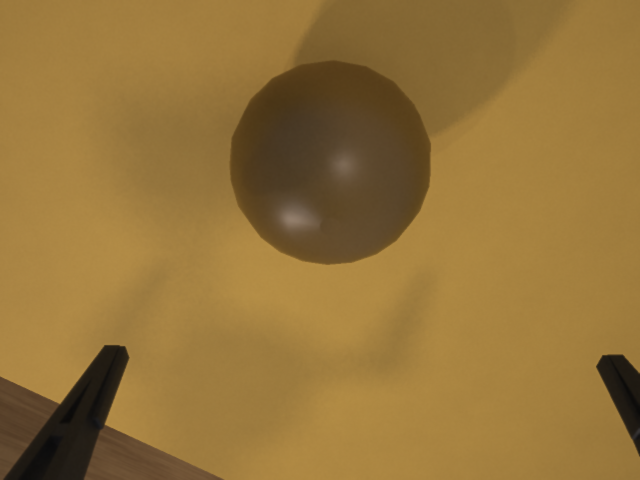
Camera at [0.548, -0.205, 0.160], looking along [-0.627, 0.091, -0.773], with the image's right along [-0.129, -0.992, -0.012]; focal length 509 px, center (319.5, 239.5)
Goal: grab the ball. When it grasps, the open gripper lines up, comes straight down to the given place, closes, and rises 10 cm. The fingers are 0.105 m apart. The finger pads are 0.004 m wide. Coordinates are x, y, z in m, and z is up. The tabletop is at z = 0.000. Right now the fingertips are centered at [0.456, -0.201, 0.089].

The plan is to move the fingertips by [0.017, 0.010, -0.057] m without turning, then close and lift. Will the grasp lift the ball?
Yes.
